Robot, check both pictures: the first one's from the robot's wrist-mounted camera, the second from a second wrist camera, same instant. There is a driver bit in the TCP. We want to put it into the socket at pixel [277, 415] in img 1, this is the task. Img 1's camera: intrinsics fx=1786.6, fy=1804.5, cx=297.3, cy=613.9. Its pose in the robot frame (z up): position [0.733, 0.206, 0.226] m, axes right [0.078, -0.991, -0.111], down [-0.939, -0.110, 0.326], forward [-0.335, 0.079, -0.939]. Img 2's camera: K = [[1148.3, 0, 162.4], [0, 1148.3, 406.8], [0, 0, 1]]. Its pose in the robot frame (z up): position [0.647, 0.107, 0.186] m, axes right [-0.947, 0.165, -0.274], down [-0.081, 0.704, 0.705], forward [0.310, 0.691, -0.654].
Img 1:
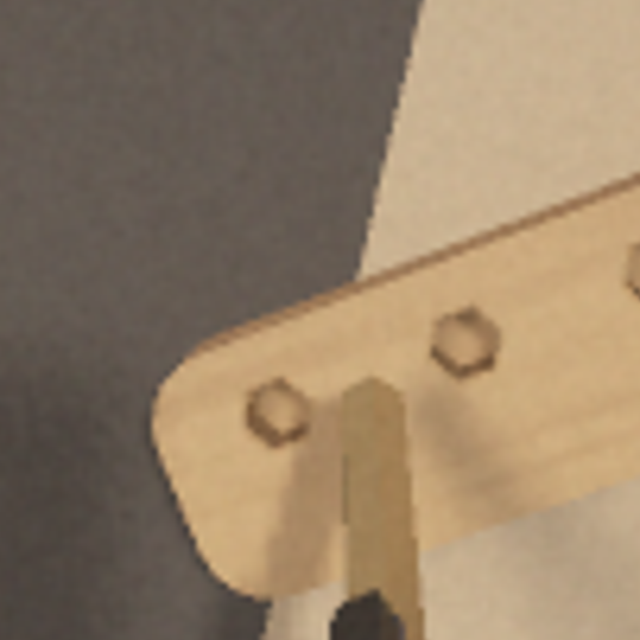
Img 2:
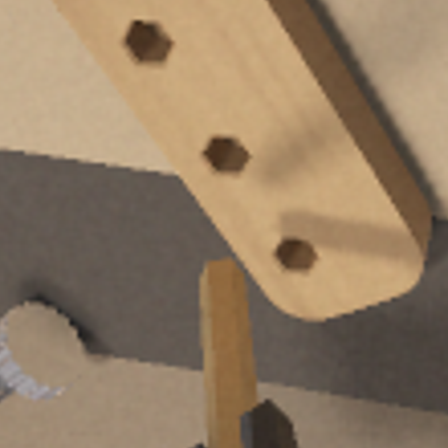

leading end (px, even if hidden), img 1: (371, 404)
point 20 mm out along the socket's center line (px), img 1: (252, 461)
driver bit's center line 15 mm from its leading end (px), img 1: (376, 489)
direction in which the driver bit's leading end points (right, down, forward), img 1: [0.00, -0.60, 0.80]
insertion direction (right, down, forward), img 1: [0.11, -0.33, 0.94]
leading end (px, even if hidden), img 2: (221, 275)
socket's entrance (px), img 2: (295, 257)
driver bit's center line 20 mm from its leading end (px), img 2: (227, 349)
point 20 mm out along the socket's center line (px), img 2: (270, 336)
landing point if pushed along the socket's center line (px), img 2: (249, 201)
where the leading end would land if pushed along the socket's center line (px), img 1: (384, 365)
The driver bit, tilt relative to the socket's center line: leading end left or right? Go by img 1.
left
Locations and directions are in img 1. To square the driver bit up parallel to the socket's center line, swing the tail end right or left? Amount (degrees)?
6 degrees left
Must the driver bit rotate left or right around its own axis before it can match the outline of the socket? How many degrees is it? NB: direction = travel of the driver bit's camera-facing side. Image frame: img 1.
6 degrees right
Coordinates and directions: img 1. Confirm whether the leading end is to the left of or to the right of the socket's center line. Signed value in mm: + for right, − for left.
+11.5
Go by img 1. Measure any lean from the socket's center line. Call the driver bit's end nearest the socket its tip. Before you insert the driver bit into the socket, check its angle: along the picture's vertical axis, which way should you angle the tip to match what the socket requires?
Down
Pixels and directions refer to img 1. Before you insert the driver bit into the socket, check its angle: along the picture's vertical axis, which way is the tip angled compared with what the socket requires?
Up
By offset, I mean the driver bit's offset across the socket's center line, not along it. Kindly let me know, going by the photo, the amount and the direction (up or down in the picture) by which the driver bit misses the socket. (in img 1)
Up, 5.7 mm
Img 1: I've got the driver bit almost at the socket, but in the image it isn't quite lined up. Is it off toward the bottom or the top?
top
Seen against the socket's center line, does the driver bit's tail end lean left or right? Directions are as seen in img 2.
right
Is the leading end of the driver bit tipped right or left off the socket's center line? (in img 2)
left
